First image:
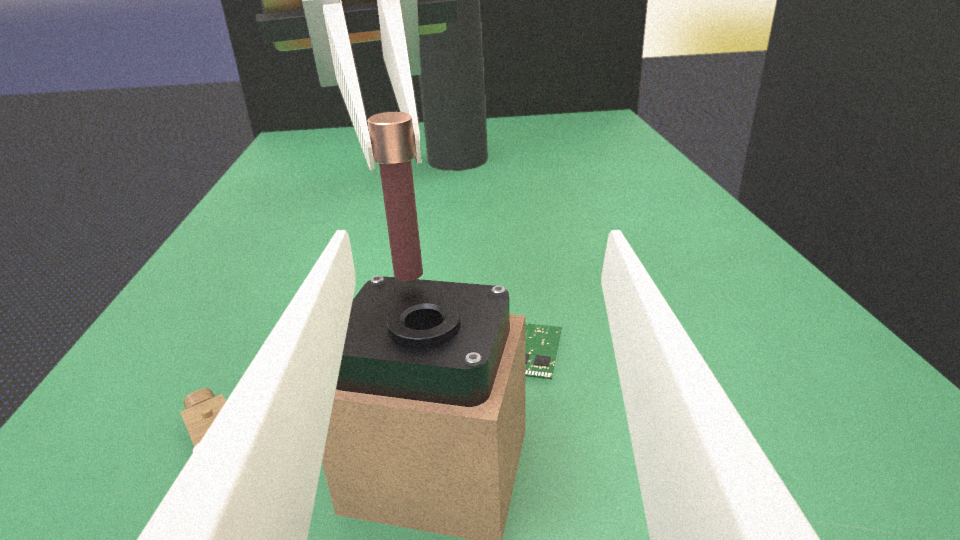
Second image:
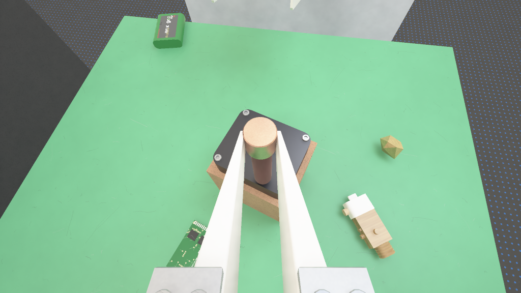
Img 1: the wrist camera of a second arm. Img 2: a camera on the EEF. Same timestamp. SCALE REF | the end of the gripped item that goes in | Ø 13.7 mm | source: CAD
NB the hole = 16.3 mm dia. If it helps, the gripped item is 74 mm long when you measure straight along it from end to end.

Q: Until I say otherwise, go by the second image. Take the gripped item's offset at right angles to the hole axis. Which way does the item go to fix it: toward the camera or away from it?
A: Away from the camera, 34.9 mm.
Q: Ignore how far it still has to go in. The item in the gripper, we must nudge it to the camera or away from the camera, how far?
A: Away from the camera, 34.9 mm.
